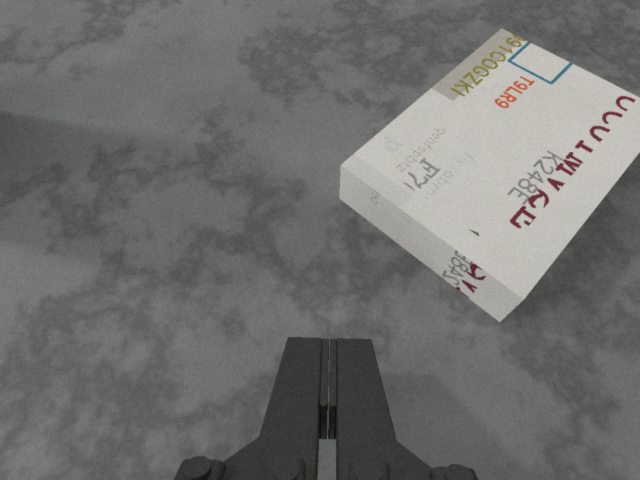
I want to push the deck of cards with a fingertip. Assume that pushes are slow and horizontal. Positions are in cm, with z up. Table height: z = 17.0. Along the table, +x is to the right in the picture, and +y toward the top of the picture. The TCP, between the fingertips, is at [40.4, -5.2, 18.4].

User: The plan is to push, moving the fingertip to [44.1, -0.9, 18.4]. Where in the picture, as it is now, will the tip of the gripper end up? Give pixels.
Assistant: [442, 218]

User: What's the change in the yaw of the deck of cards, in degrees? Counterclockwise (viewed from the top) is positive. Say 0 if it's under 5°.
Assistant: 0
